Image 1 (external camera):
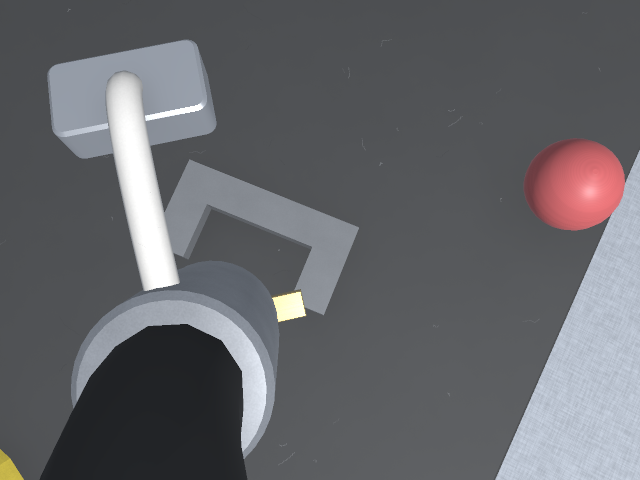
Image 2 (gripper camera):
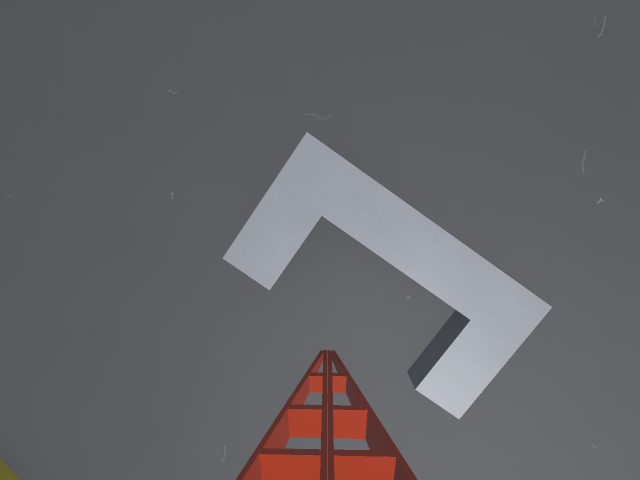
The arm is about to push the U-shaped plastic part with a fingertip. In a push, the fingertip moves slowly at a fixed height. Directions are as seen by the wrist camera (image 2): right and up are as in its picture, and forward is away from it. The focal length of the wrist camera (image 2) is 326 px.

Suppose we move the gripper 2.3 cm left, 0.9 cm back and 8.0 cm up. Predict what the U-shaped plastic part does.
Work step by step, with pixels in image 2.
The push goes from (327, 353) to (277, 183).
In image 2, it goes mostly up.
The center of mass is at (393, 265).
The push's line passes left of the center of mass.
Pushing up, left of the center of mass, turns it clockwise.
Answer: It slides, and turns clockwise by about 20° (seen from above).
